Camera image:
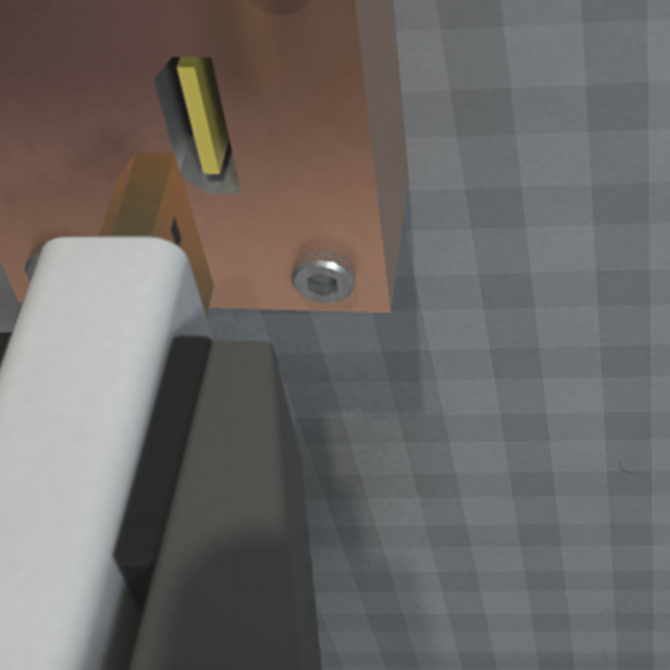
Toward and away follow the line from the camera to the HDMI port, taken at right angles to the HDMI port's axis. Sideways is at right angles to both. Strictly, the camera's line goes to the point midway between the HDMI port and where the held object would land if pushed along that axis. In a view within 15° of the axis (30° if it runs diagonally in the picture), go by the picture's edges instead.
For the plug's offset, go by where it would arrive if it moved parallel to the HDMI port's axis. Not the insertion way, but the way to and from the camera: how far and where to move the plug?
1.0 mm farther from the camera
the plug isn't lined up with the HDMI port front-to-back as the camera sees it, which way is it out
forward, toward the camera
